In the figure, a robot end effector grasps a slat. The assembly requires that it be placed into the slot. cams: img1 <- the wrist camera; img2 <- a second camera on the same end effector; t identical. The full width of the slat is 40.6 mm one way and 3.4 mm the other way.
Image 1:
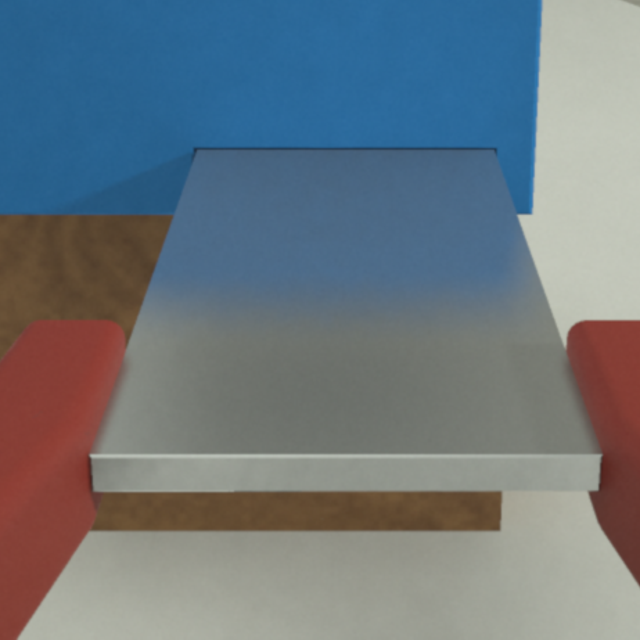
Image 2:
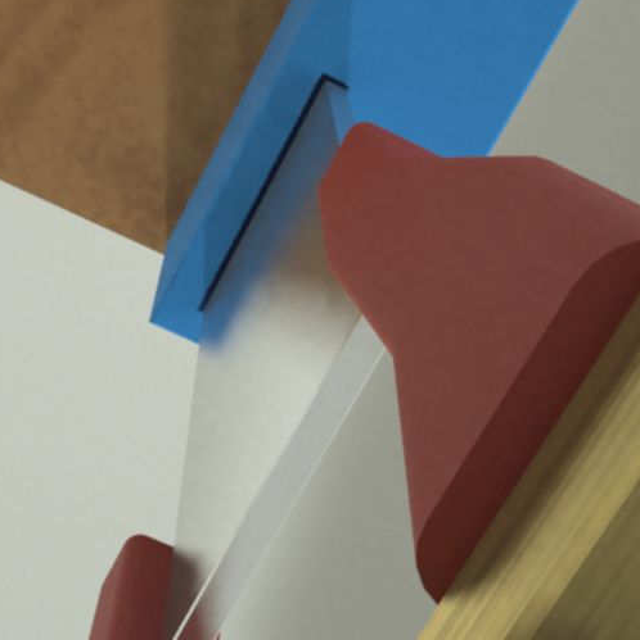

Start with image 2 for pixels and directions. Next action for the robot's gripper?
It's lined up and straight, so push it straight in.
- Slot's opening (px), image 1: (344, 163)
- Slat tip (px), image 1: (345, 161)
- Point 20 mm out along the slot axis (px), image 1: (344, 217)
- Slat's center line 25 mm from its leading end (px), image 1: (345, 231)
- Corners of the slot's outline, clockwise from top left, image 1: (192, 148), (496, 148), (495, 178), (194, 178)
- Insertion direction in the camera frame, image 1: [0.00, -0.29, 0.96]
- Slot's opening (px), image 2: (271, 201)
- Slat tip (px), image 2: (273, 203)
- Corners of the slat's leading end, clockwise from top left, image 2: (325, 79), (346, 90), (223, 320), (203, 311)
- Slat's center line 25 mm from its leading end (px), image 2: (273, 269)
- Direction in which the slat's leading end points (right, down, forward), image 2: [0.00, -0.29, 0.96]
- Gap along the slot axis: 0.2 mm
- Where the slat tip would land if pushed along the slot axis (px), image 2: (273, 203)
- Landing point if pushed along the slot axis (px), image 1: (345, 160)
